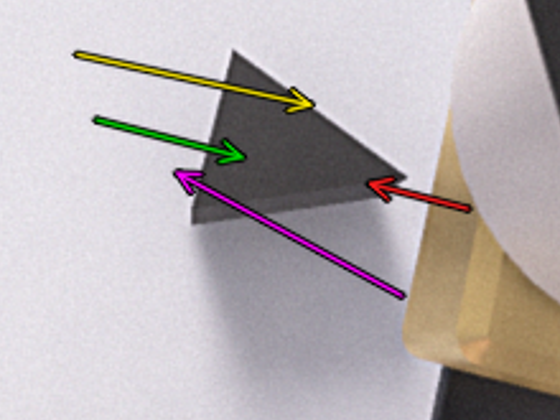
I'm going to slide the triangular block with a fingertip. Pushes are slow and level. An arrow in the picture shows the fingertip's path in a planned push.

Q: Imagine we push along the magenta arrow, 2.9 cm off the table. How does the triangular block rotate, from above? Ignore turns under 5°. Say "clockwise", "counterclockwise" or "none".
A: clockwise
